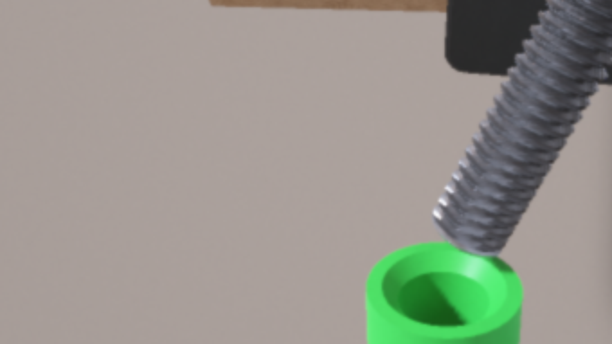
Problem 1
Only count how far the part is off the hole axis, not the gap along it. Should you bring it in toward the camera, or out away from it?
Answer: In toward the camera
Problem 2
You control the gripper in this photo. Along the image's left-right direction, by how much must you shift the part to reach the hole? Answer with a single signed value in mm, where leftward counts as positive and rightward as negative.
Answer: +2.5 mm
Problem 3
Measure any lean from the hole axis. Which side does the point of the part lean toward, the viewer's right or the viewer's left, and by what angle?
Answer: The viewer's left, 24.3°
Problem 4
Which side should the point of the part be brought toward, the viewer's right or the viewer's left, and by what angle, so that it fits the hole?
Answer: The viewer's right, 24.3°
